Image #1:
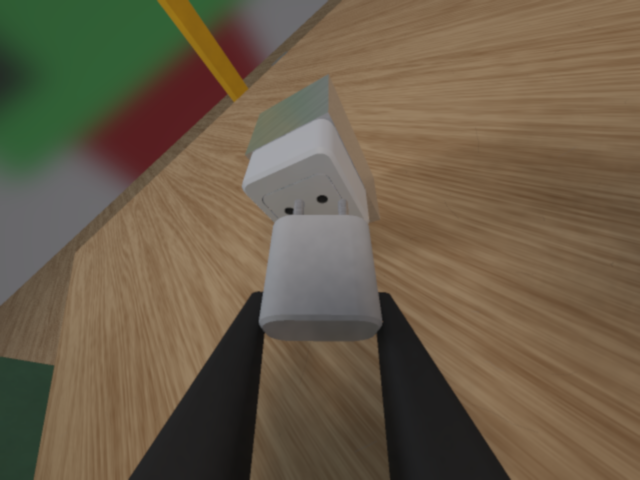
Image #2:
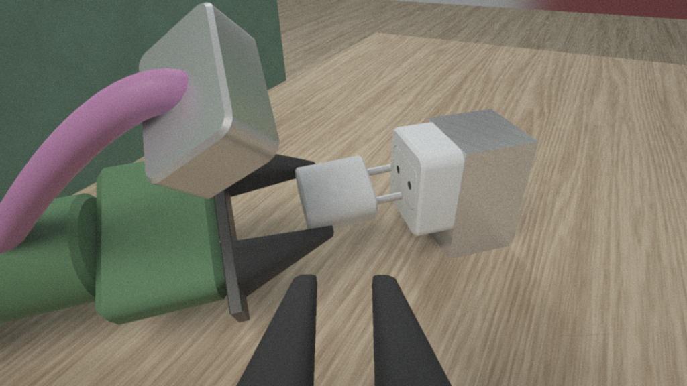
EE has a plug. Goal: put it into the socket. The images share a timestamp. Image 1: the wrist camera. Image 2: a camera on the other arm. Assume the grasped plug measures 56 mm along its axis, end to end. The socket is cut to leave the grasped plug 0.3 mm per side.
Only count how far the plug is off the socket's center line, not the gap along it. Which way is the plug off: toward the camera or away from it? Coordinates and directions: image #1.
Toward the camera, 12.9 mm.
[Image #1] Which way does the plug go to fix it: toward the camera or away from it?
Away from the camera, 12.9 mm.
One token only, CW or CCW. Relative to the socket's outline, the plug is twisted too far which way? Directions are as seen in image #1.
CW
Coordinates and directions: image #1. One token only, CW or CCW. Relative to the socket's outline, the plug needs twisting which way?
CCW
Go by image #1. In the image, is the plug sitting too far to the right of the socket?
Yes
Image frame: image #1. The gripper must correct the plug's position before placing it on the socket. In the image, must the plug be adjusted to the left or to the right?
To the left
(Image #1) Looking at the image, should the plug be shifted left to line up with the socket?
Yes
